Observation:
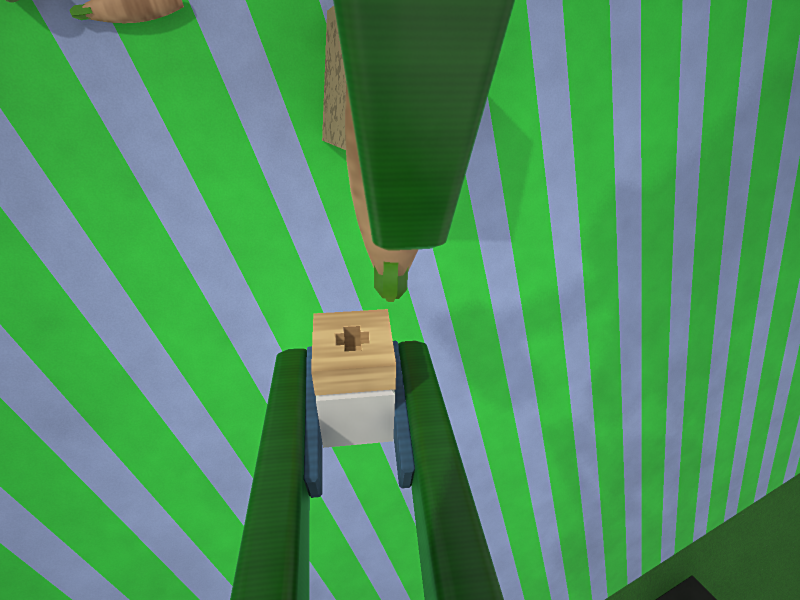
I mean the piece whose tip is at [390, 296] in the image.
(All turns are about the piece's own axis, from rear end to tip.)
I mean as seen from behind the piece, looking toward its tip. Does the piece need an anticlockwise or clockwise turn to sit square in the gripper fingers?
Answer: Anticlockwise
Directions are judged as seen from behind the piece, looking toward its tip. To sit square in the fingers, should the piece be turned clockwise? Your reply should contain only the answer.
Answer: No
